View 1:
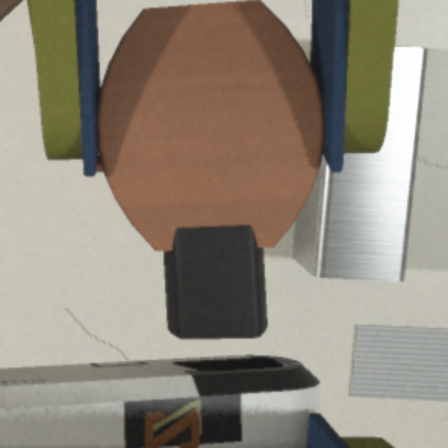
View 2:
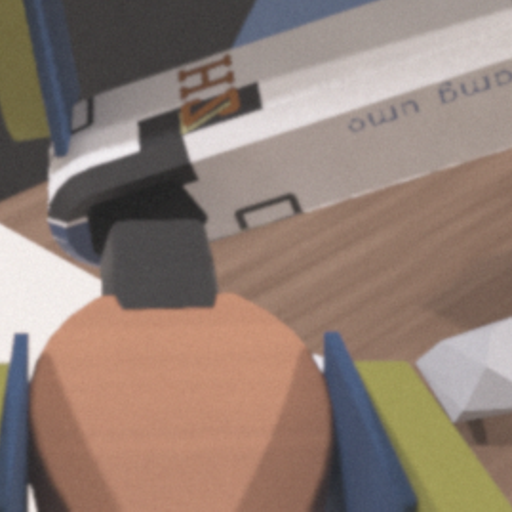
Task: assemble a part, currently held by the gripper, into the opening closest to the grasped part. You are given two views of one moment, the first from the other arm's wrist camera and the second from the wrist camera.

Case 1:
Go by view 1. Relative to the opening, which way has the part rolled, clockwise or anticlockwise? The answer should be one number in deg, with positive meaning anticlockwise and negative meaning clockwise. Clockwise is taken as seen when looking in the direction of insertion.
-22

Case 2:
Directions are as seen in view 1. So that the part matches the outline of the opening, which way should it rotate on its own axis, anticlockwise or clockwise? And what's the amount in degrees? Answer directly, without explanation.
Anticlockwise, 22°

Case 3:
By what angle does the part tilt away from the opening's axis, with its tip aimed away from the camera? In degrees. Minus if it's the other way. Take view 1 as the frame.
1

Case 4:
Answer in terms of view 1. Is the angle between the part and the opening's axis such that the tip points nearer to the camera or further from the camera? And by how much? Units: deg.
Further, 1°

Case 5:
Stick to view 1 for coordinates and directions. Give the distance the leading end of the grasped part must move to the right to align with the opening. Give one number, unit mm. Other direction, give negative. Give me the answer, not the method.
1.6

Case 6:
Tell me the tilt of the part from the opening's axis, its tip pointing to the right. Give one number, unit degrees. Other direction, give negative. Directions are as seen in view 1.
2

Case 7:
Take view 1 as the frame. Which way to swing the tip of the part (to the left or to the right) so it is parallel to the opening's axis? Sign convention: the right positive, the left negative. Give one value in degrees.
-2

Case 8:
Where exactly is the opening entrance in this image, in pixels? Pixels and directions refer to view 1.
(231, 364)

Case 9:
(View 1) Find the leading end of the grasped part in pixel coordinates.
(218, 334)

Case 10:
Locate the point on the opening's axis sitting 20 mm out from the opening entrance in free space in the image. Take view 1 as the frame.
(227, 208)

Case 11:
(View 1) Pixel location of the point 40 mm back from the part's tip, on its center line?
(201, 25)

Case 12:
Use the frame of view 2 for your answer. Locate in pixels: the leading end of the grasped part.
(157, 242)

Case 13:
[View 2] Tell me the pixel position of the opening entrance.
(142, 217)

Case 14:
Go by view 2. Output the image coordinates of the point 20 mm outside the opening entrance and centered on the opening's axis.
(148, 346)

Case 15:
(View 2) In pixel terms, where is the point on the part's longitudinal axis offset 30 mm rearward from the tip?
(181, 456)

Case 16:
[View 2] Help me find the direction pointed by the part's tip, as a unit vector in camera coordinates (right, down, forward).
[-0.05, -0.45, 0.89]

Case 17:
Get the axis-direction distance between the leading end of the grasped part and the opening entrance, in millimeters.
3.7 mm

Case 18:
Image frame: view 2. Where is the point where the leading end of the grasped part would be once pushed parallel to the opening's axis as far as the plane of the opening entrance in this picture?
(155, 221)

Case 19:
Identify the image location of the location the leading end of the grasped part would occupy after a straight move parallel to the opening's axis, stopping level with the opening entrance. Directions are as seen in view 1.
(219, 363)

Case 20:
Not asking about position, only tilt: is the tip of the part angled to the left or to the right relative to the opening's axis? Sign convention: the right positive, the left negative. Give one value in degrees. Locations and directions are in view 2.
-2

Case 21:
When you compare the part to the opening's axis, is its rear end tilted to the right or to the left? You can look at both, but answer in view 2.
Right
